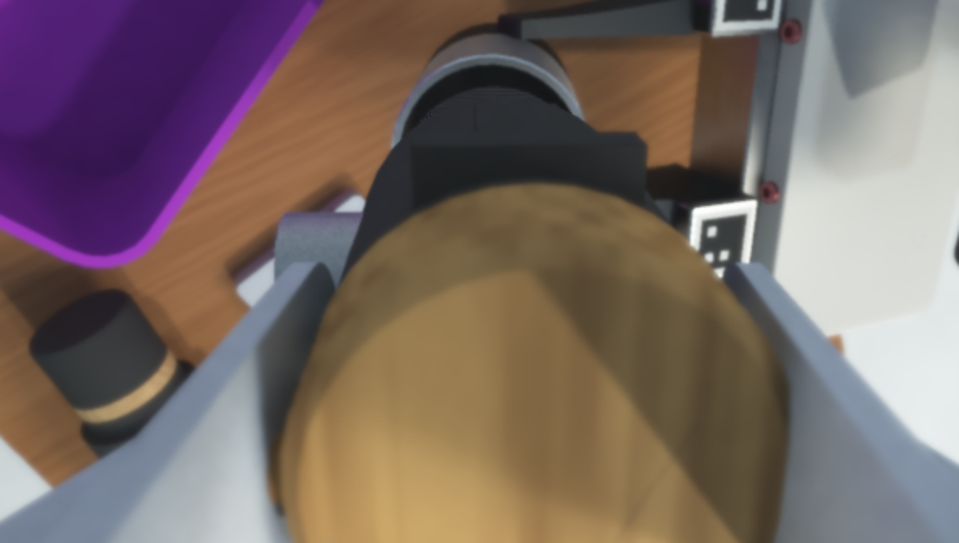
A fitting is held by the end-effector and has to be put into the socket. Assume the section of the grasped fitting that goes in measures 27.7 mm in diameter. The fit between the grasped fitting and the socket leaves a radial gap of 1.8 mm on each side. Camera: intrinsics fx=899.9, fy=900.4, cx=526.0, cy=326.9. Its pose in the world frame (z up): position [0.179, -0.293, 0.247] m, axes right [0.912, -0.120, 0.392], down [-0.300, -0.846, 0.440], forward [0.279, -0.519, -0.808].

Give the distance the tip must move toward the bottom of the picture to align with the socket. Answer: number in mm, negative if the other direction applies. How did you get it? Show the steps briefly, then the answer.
Tip at (493, 180), socket at (491, 158)
Gap along the axis ≈ 20.5 mm
Pushed straight in, it lands at (495, 148)
Its miss has a component of 10.5 px toward the top of the picture
Scale that way ≈ 5.84 px/mm
Offset = 10.5 / 5.84 = 1.8 mm
So: 1.8

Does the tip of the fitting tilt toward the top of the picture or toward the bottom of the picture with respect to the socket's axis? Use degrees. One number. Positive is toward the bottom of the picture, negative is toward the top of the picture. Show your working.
Tip at (493, 180)
50 mm back along its center line: (515, 309)
If it were straight, that would be at (484, 315)
The difference has a component of 5.3 px toward the top of the picture
At about 9.39 px/mm, that's 5.3 / 9.39 = 0.6 mm
Its rear end leans asin(0.6 / 50) = 1° that way, so its tip points toward the bottom of the picture
So: 1

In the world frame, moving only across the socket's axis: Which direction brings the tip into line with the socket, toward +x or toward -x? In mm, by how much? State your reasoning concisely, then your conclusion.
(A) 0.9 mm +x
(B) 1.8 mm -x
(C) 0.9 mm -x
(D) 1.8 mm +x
Move to the right ≈ -0.7 mm, along [0.92, -0.12, 0.38]
Move toward the bottom of the picture ≈ 1.8 mm, along [-0.16, -0.99, 0.07]
x: -0.7 × 0.92 + 1.8 × -0.16 = -0.9 mm
So: C

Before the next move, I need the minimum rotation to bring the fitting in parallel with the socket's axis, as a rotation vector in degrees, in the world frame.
[0, -3, 0]

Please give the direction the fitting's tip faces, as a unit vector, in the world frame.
[0.30, -0.13, -0.94]

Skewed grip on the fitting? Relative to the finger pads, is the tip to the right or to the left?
left

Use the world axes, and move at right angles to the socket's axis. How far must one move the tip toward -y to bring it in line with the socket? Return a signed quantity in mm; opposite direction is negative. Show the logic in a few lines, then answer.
Move to the right ≈ -0.7 mm, along [0.92, -0.12, 0.38]
Move toward the bottom of the picture ≈ 1.8 mm, along [-0.16, -0.99, 0.07]
y: -0.7 × -0.12 + 1.8 × -0.99 = -1.7 mm
So: 1.7

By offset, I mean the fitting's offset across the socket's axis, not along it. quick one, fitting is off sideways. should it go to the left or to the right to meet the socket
to the left

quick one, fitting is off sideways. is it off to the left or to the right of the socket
to the right
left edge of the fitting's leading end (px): (404, 182)
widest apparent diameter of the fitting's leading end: 176 px
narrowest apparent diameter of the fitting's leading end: 172 px
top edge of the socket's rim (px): (489, 64)
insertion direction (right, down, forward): [-0.02, -0.41, 0.91]
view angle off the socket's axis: 14°
